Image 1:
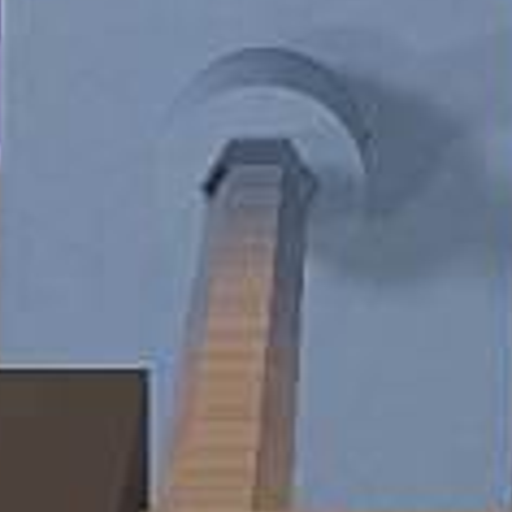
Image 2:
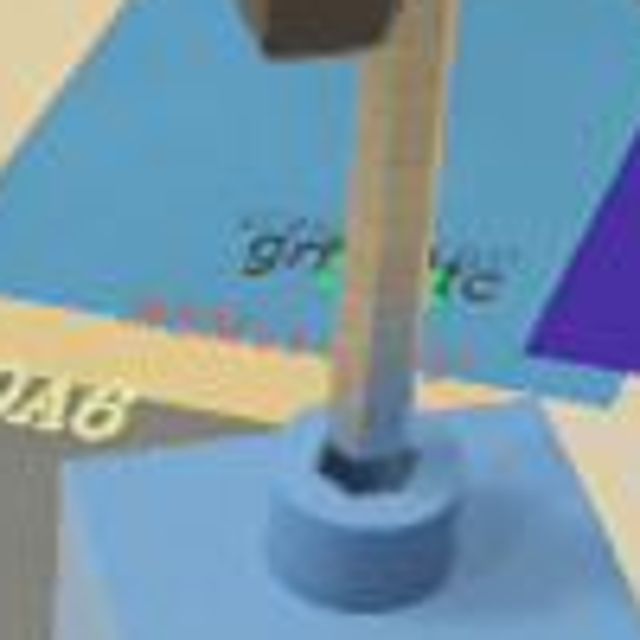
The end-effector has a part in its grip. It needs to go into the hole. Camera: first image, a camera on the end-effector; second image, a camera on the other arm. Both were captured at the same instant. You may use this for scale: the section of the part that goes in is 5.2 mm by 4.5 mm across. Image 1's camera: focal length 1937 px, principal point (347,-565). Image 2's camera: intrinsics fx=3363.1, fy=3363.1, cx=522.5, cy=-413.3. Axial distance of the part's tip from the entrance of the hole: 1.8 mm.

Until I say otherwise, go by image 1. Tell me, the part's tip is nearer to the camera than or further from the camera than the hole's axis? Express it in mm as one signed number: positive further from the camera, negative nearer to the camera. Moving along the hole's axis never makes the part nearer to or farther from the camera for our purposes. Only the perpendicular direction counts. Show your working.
Image 1: tip at (257,205), hole at (261,191)
Image 2: tip at (367,436), hole at (367,460)
Let g be the gap along the axis, d the offset away from image 1's camera, and s the offset to the right in image 1
s ≈ -0.1 mm
In image 1 it looks 0.7 mm out along the axis: 0.37 g + 0.93 d = 0.7
In image 2 it looks 1.3 mm out along the axis: 0.76 g - 0.63 d + 0.16 s = 1.3
Solving: g = 1.8 mm, d = 0.0 mm
Answer: 0.0
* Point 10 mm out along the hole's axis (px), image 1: (251,272)
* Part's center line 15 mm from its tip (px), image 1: (241,339)
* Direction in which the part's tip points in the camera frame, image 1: [0.00, 0.00, 1.00]
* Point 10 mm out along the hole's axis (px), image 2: (380,320)
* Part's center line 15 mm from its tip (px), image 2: (388,222)
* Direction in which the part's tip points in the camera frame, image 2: [-0.10, 0.89, 0.44]
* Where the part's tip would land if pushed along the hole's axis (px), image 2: (365,461)
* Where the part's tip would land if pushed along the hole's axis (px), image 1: (259,191)
